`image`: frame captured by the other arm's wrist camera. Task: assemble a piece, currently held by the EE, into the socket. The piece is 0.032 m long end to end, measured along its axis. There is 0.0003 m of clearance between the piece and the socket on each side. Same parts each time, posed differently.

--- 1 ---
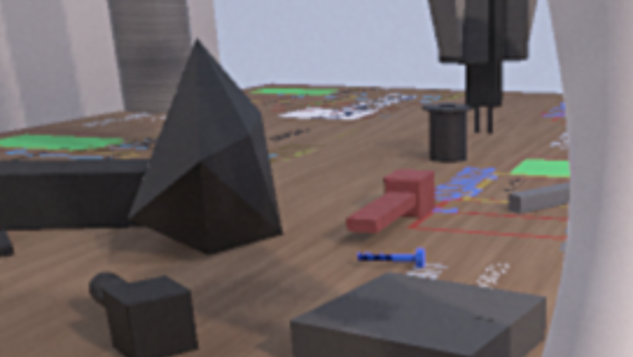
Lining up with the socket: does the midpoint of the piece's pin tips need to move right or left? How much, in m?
Right, 0.0001 m
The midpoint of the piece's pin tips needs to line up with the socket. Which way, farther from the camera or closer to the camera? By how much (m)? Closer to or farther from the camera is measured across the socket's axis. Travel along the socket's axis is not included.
Farther, 0.0002 m
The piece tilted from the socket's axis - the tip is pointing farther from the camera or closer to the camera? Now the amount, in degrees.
0°
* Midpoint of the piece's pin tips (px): [483, 133]
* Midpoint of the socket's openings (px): [483, 318]

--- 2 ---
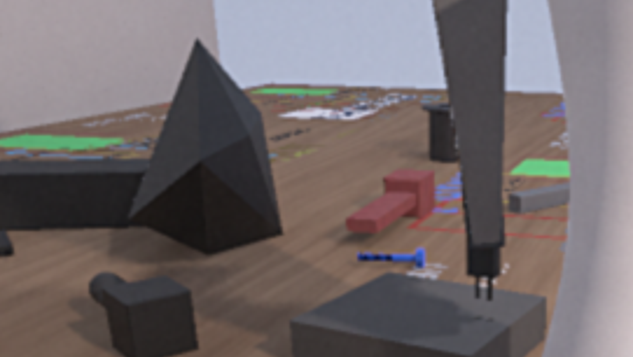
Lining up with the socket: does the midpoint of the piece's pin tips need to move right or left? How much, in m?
Right, 0.0001 m
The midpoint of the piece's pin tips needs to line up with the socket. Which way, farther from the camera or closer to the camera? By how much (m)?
Closer, 0.0001 m
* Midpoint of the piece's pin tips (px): [483, 299]
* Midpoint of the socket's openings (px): [483, 318]

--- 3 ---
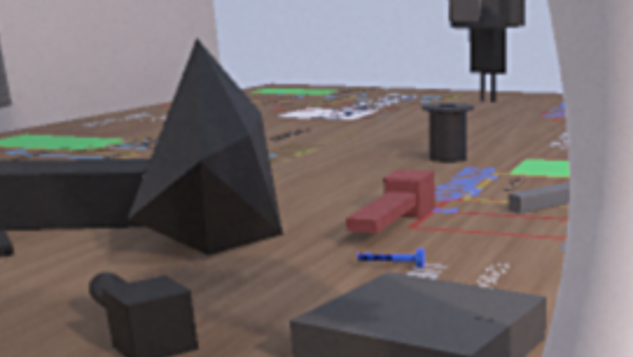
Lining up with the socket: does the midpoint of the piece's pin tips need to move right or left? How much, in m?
Left, 0.0008 m
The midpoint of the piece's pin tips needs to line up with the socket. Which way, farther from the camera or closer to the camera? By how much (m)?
Farther, 0.0009 m
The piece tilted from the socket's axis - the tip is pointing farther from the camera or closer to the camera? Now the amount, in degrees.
0°
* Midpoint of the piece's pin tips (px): [487, 101]
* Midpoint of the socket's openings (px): [483, 318]

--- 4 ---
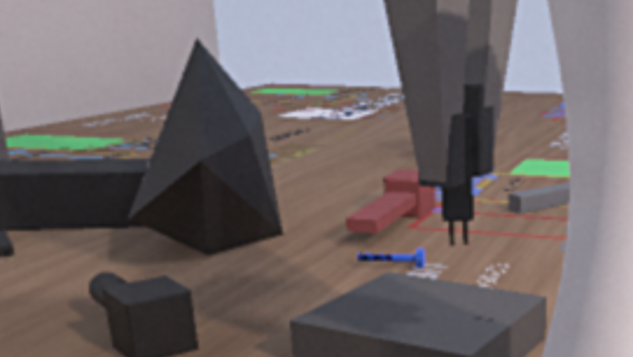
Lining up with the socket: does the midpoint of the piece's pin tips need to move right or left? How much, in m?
Right, 0.0064 m
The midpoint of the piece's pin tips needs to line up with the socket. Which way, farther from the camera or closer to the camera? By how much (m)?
Farther, 0.0025 m
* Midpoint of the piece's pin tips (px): [459, 244]
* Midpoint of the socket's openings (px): [483, 318]

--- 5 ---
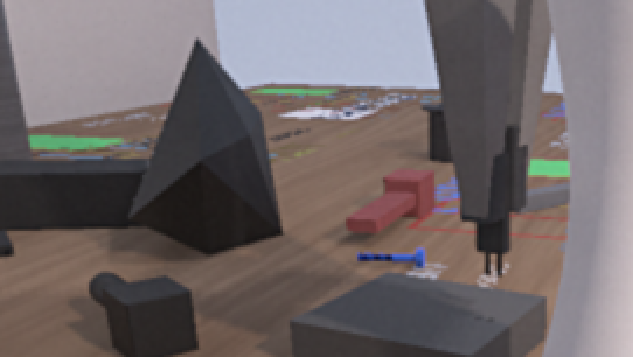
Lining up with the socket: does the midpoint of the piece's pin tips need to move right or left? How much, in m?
Left, 0.0025 m
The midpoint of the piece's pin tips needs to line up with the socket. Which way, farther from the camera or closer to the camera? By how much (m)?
Closer, 0.0047 m
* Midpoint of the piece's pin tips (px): [493, 275]
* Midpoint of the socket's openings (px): [483, 318]

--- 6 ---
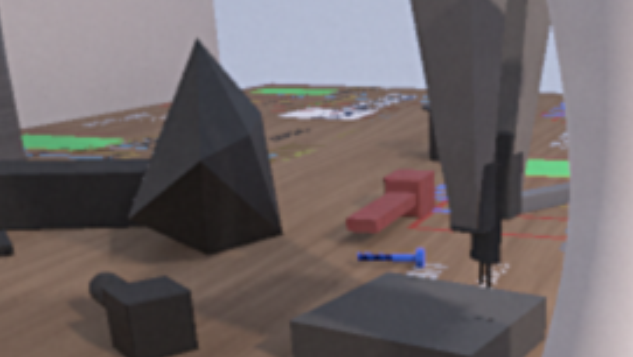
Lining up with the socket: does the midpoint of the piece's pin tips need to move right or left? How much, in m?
Left, 0.0002 m
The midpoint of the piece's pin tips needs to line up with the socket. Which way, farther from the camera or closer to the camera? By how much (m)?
Farther, 0.0001 m
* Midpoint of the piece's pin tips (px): [484, 285]
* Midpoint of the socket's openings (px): [483, 318]

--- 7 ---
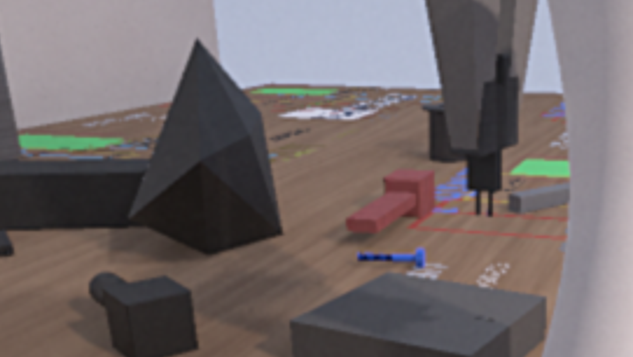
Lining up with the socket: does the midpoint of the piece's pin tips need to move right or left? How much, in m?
0.0000 m
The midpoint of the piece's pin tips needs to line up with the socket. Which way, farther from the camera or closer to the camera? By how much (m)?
0.0000 m
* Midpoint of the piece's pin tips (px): [484, 215]
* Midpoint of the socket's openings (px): [483, 318]

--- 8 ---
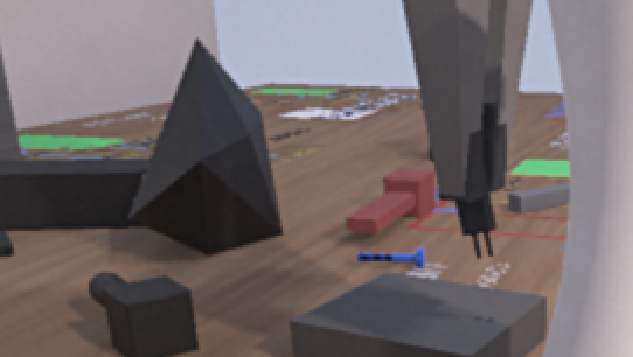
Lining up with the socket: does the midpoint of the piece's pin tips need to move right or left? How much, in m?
Left, 0.0003 m
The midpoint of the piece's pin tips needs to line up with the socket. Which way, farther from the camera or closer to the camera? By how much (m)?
Closer, 0.0014 m
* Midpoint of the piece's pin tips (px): [485, 257]
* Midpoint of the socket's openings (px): [483, 318]
